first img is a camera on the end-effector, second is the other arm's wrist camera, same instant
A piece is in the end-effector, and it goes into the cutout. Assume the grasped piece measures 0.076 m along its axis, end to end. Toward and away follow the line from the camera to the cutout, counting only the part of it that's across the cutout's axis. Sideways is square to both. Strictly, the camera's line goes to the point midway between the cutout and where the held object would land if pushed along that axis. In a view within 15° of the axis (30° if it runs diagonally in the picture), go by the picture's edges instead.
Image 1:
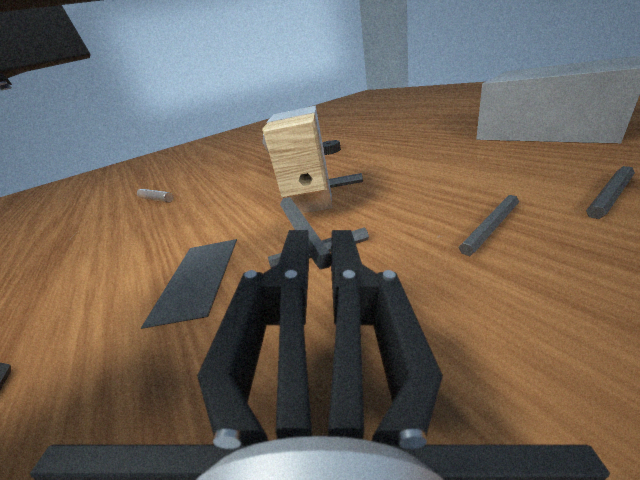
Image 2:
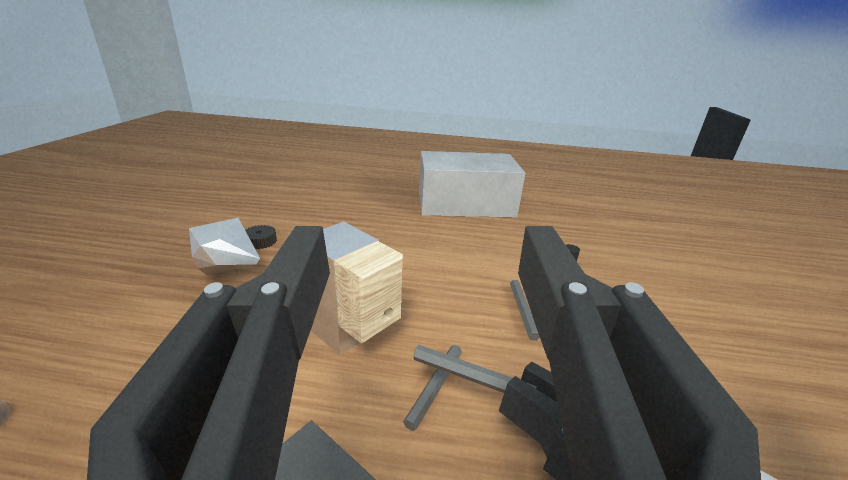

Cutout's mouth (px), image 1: (305, 179)
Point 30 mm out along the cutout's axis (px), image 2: (418, 335)
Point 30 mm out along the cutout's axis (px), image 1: (303, 194)
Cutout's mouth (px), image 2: (387, 314)
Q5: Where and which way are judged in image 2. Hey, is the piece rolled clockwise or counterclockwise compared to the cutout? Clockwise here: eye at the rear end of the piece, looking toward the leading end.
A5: Clockwise
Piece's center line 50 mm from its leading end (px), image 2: (491, 379)
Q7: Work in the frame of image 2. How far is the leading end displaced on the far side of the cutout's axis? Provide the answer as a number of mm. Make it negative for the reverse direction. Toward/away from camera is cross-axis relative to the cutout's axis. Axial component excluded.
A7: -6.8
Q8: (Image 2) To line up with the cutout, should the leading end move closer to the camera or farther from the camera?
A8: Farther
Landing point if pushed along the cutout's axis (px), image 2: (375, 323)
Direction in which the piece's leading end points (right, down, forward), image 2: [-0.92, -0.25, 0.29]
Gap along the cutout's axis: 39.1 mm
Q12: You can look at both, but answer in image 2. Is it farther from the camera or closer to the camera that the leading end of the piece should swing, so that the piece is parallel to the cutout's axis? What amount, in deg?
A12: Farther, 14°
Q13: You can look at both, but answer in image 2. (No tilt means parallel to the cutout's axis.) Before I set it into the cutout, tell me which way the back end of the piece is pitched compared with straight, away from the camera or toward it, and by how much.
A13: Away from the camera by 14°
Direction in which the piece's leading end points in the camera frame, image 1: [-0.34, -0.47, 0.81]
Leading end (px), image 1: (286, 203)
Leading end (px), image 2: (416, 352)
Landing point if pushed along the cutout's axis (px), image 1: (291, 183)
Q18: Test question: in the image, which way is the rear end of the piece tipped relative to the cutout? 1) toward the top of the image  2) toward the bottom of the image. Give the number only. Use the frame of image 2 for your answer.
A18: 1
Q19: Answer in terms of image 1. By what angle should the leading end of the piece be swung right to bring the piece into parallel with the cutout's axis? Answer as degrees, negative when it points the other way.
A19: 19
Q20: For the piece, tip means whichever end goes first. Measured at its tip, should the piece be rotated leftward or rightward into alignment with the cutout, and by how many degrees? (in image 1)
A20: Rightward, 19°
